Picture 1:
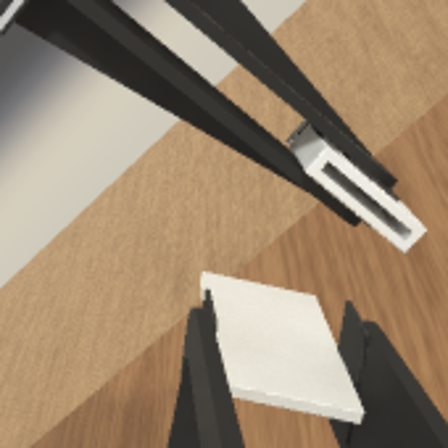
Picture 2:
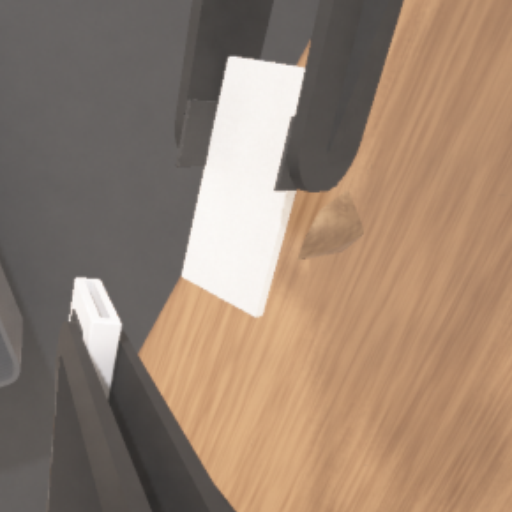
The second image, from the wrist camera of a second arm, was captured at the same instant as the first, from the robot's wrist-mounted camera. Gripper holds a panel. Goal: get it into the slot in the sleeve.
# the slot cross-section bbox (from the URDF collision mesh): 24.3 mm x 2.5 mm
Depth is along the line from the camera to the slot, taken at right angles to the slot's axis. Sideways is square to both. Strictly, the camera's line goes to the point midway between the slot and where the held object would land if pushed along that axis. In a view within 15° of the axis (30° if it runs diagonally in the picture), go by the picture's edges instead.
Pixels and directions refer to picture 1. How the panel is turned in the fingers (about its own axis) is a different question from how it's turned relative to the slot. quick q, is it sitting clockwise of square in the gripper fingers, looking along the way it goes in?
yes
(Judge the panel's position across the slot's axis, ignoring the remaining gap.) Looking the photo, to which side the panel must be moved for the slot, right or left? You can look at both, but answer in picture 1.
Right
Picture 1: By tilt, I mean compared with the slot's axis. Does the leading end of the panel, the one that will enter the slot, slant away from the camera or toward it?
away
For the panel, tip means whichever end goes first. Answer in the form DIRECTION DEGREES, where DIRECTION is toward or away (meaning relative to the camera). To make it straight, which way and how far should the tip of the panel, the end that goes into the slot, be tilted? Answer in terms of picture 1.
toward 2.4
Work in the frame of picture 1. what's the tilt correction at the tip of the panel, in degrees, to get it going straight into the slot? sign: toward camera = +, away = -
+2.4°
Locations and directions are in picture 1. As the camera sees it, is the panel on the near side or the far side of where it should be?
the far side
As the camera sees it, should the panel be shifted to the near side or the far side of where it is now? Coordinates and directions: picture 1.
the near side
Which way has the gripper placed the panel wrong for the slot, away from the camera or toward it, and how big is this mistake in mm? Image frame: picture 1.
Away from the camera, 3.5 mm.
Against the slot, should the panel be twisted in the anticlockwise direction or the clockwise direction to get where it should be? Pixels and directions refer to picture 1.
clockwise
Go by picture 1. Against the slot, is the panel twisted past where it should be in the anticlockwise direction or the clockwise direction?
anticlockwise
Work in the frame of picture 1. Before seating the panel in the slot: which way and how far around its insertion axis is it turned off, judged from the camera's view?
counterclockwise 26.8°
